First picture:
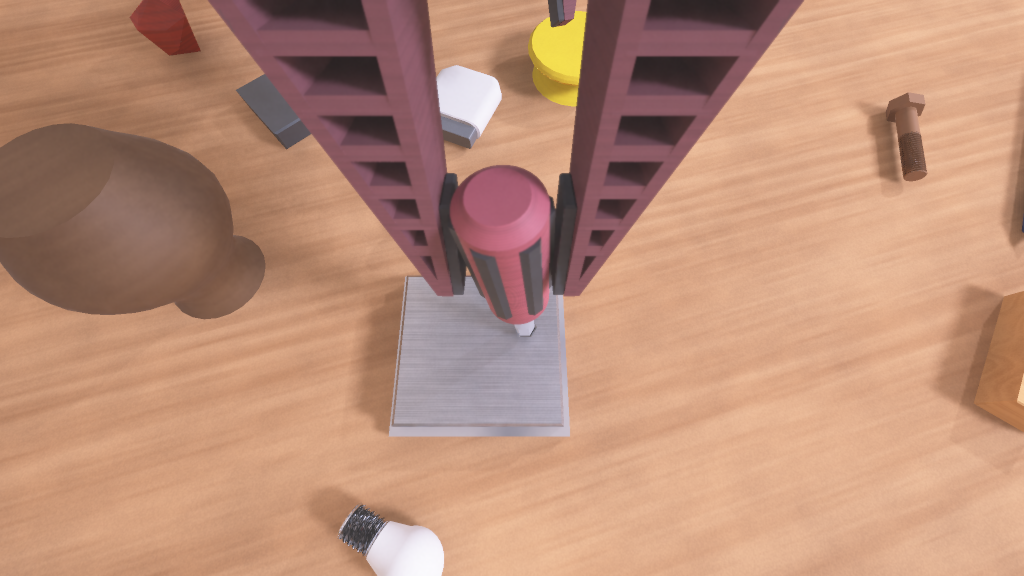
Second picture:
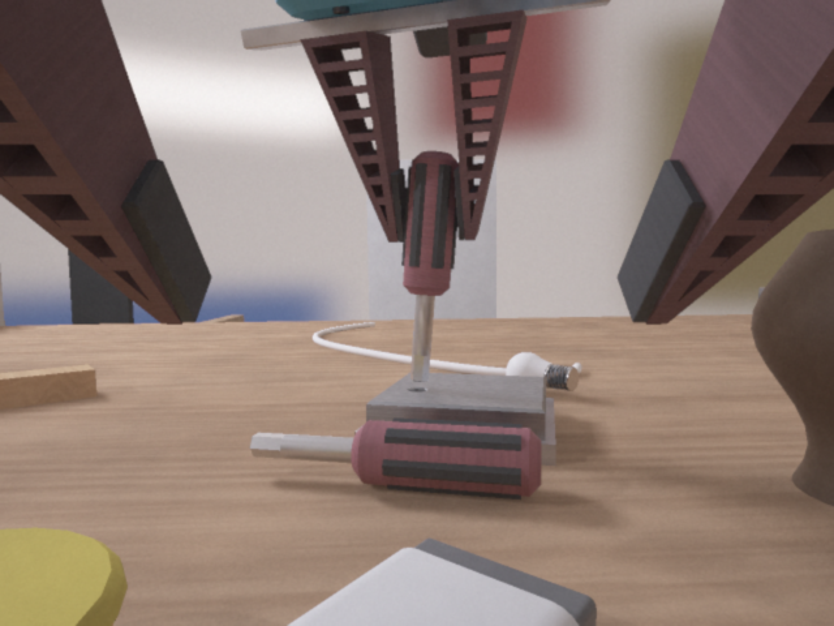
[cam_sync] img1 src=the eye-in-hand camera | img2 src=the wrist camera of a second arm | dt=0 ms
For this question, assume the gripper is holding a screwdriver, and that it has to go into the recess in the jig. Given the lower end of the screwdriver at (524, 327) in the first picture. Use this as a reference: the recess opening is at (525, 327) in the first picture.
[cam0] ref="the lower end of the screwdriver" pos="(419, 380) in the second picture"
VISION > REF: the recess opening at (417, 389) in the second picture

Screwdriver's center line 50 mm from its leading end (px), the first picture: (513, 273)
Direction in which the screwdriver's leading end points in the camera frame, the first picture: [0.09, 0.36, 0.93]
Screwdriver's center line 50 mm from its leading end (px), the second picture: (429, 246)
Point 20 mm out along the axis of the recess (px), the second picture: (417, 336)
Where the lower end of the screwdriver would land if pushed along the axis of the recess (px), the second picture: (419, 389)
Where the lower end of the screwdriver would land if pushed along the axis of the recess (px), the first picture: (524, 329)
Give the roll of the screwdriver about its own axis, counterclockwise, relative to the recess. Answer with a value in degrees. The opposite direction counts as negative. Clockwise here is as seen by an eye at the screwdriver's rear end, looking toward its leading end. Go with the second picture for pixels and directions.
0
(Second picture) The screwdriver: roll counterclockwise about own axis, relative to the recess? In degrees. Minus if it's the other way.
0
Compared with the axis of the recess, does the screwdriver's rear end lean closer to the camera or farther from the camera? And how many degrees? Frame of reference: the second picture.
Closer, 1°
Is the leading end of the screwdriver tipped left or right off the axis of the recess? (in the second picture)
Left
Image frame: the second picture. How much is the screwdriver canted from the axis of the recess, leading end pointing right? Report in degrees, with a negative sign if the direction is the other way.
-5
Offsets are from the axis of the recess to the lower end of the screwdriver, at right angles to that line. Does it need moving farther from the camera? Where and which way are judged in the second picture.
No.
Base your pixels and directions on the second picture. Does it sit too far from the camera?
Yes.
